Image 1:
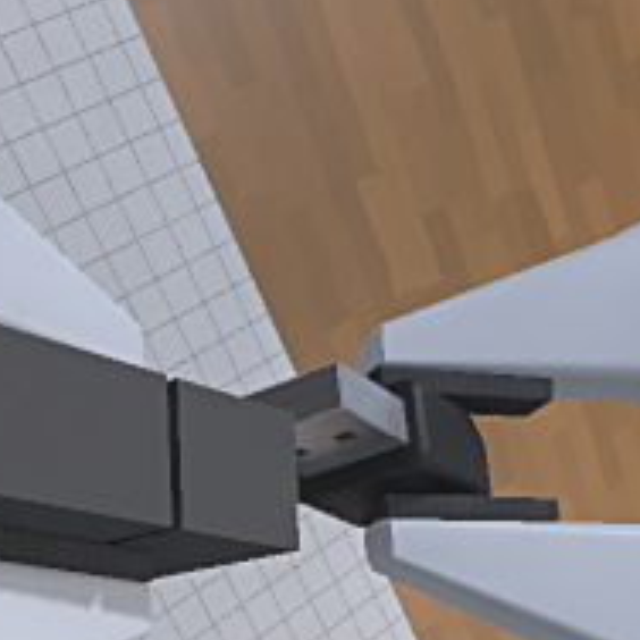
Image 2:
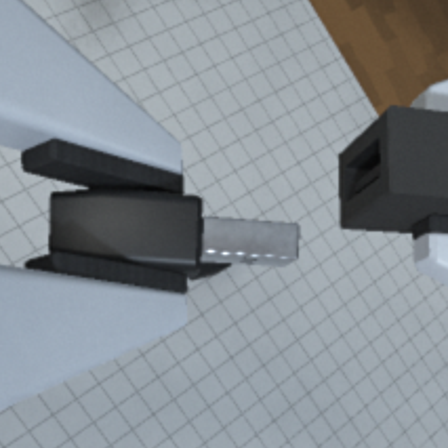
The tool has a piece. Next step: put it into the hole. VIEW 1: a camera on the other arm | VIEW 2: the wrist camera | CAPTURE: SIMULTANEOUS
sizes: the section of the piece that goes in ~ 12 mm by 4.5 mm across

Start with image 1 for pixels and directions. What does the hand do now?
Swing the piece's back end 6° toward the top of the picture and 7° nearer to the camera, pivoting on its tip. Roll it 8° anticlockwise, as seen from its back end. Shift the piece 9.5 mm toward the bottom of the picture and 4.5 mm nearer to the camera. Then push it straight in.
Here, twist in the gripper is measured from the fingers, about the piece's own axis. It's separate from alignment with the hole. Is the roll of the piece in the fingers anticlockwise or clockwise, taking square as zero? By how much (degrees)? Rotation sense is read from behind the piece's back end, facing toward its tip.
Clockwise, 7°
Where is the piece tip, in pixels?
(284, 403)
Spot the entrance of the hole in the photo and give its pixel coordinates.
(217, 502)
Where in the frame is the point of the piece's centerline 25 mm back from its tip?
(416, 473)
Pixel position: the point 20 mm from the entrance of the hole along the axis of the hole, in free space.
(368, 534)
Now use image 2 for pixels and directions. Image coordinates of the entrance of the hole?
(361, 171)
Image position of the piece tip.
(292, 246)
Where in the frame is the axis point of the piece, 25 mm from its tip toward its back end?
(94, 231)
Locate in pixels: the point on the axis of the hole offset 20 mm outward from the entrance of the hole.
(213, 158)
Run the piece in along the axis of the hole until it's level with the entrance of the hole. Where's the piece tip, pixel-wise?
(361, 250)
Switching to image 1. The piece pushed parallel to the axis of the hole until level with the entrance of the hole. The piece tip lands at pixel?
(206, 380)
